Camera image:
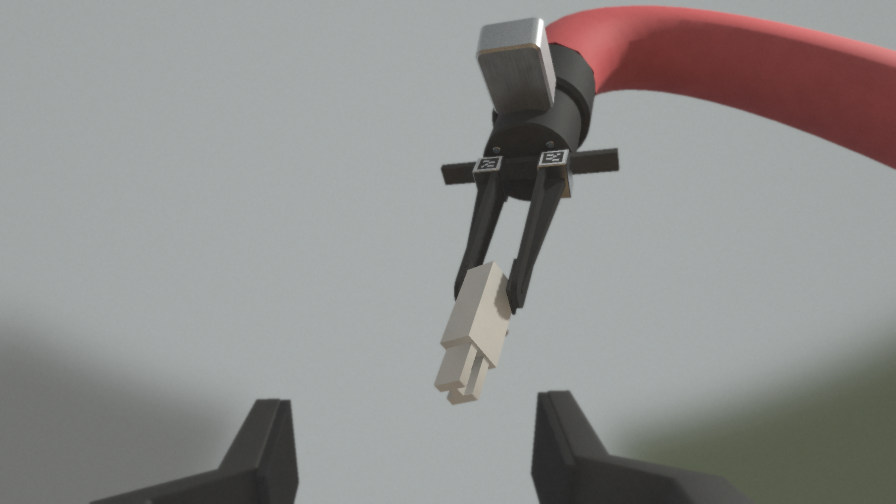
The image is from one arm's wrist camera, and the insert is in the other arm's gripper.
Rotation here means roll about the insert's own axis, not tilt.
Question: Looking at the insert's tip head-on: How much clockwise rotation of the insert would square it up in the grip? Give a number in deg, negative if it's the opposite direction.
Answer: +22

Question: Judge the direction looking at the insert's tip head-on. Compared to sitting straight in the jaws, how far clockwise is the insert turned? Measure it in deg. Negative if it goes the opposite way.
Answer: -22

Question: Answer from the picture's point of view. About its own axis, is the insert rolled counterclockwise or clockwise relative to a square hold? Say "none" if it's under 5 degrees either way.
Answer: counterclockwise

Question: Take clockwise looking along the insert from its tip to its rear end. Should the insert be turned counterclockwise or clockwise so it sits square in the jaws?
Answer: clockwise
